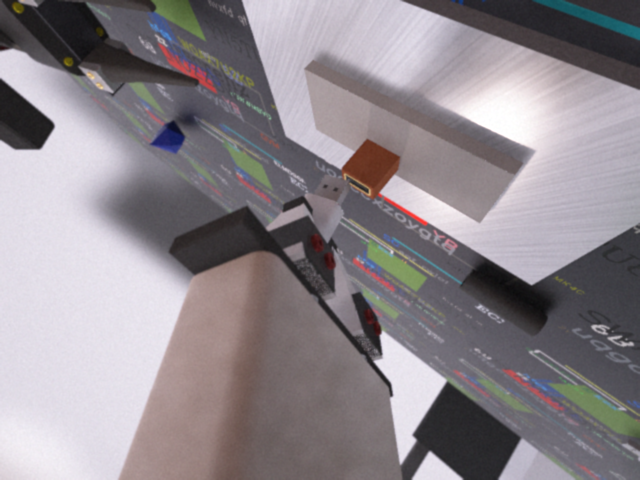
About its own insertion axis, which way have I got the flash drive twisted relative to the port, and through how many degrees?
Counterclockwise, through 12.7 degrees.

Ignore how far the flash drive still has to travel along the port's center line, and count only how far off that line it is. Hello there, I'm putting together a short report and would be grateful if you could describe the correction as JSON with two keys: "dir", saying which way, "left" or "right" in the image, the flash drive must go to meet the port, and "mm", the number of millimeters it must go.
{"dir": "right", "mm": 7.5}

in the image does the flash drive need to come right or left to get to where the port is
right

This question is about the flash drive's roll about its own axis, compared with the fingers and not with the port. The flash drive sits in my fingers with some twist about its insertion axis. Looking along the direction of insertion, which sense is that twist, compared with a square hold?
Clockwise

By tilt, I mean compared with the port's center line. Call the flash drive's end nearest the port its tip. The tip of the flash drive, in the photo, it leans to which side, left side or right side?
left
